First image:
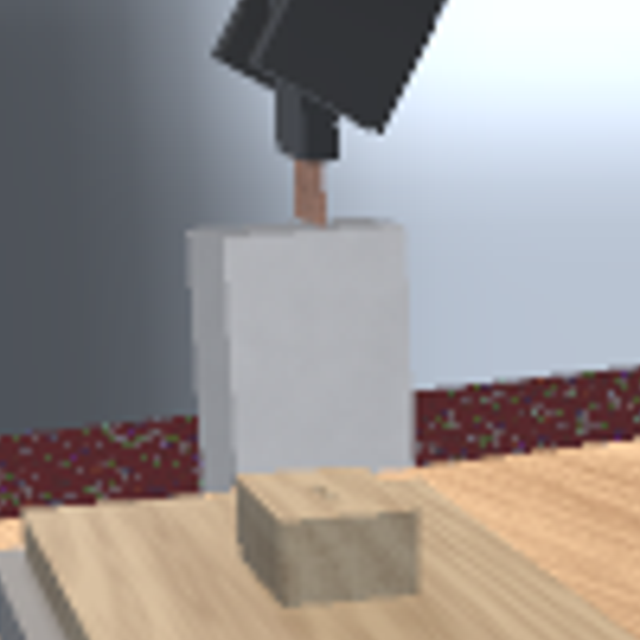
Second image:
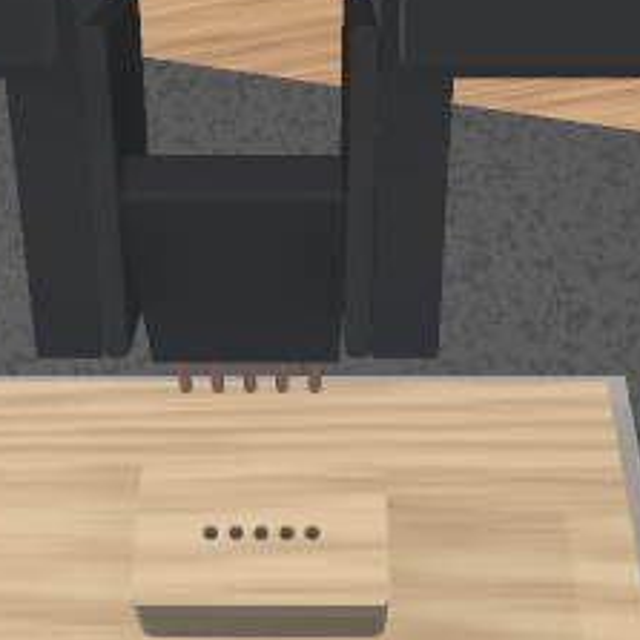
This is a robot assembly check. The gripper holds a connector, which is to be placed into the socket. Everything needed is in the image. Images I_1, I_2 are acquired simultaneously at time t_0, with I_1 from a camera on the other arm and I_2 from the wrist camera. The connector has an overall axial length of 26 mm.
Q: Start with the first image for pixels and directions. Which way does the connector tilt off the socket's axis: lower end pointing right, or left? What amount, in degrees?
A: 0 deg

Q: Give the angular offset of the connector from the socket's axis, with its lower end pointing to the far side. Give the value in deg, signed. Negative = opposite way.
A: 0

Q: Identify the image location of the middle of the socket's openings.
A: (323, 491)

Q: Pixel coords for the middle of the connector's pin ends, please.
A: (310, 221)

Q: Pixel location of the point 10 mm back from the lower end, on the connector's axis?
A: (305, 123)

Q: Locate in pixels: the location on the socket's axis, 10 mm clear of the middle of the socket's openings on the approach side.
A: (319, 400)

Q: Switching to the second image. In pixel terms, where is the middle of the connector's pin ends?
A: (250, 387)

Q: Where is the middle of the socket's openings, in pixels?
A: (261, 532)

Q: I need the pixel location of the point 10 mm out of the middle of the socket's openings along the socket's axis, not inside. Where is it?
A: (258, 489)

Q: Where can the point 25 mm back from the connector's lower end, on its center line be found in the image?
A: (234, 185)

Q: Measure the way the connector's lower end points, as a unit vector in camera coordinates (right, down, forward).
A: [0.00, 0.57, 0.82]

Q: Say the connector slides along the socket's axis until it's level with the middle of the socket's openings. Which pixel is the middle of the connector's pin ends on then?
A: (261, 532)

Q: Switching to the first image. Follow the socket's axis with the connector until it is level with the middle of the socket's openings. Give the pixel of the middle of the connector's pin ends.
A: (323, 491)
